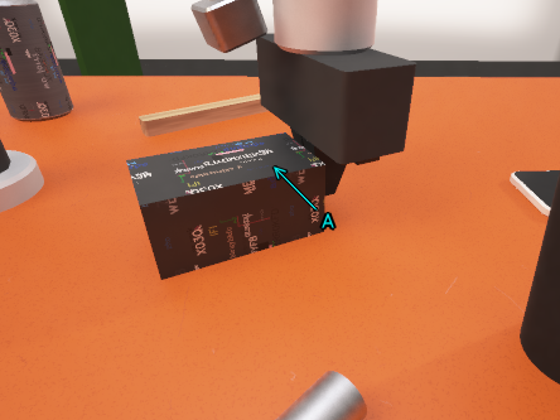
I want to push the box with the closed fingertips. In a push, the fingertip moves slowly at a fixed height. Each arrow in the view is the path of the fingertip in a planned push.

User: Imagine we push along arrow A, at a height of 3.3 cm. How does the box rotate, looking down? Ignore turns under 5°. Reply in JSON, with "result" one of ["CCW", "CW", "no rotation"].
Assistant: {"result": "CCW"}
